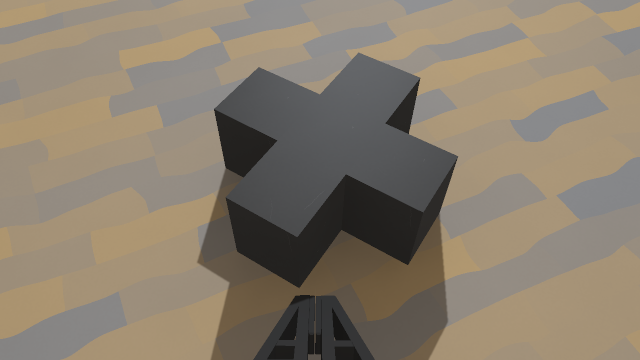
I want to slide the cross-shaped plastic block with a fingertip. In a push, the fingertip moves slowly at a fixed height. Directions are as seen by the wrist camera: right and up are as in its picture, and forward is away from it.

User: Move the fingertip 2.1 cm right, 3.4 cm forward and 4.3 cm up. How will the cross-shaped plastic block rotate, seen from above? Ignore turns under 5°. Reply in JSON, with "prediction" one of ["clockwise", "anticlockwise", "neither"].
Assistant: {"prediction": "anticlockwise"}

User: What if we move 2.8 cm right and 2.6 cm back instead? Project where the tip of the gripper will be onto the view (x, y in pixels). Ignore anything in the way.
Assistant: (442, 331)

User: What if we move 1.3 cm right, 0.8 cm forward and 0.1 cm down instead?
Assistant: (362, 303)
